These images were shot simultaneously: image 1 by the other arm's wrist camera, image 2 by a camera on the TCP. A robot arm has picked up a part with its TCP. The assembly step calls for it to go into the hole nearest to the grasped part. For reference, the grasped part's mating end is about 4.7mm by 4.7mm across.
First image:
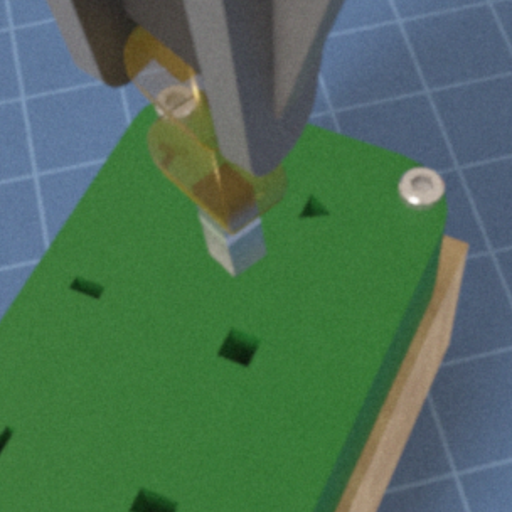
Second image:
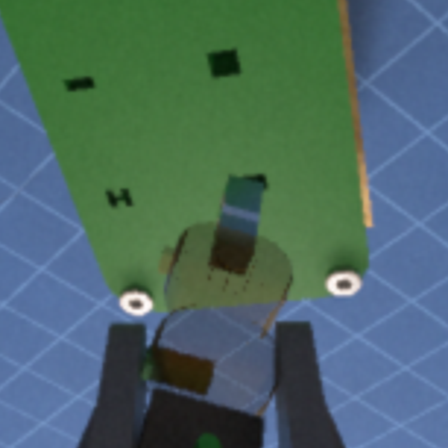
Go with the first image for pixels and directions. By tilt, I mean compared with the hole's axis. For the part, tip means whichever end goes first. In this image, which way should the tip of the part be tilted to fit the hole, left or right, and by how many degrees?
Left, 3 degrees
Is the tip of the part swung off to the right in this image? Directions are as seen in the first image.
Yes.
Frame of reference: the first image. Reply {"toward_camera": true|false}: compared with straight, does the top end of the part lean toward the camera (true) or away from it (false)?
{"toward_camera": false}
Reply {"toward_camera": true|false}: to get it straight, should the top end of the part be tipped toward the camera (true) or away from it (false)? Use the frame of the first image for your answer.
{"toward_camera": true}
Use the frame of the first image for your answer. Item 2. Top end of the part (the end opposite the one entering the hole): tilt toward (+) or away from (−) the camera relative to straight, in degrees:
-4°
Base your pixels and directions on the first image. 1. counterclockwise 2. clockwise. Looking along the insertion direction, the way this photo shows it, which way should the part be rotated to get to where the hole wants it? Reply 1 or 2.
1
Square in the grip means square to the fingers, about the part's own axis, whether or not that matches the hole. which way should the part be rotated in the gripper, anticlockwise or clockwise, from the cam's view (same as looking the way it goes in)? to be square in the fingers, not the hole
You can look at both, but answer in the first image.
anticlockwise
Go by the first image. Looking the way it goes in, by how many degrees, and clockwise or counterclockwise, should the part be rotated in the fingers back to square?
It should be rotated 14° counterclockwise back to square.
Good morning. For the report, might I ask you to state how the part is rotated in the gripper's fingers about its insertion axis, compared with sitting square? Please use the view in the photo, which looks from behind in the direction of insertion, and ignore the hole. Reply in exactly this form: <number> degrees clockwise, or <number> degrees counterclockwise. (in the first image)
14 degrees clockwise
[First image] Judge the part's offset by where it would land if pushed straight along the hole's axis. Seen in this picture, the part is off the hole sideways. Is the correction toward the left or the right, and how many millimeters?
Toward the left, 1.6 mm
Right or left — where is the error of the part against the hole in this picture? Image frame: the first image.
Right
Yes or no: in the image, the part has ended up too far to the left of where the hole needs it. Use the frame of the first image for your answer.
No
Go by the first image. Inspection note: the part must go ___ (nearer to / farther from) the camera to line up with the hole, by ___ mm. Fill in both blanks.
Farther from, 3.5 mm
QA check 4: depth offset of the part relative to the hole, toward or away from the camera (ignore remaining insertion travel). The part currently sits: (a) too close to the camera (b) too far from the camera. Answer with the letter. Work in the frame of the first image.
a
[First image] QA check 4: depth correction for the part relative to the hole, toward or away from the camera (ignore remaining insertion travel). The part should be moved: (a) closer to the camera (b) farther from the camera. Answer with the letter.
b
